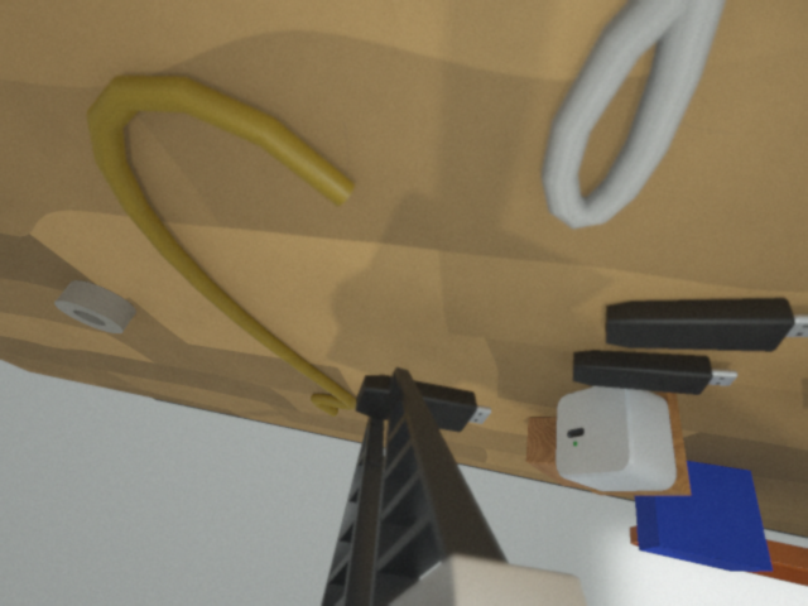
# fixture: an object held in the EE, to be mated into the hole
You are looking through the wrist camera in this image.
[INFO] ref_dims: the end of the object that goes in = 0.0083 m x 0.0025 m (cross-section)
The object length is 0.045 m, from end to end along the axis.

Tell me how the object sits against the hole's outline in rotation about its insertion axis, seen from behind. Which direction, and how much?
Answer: Counterclockwise, 23 degrees
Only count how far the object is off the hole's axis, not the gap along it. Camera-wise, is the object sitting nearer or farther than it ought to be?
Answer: nearer
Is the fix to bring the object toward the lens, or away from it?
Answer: Away from the lens, 6.5 mm.
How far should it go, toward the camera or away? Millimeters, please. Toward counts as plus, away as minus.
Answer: -6.5 mm
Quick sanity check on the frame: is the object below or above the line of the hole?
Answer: Below
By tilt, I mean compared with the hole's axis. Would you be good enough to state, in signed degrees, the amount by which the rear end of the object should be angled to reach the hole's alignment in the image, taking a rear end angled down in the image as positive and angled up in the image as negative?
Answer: -9°
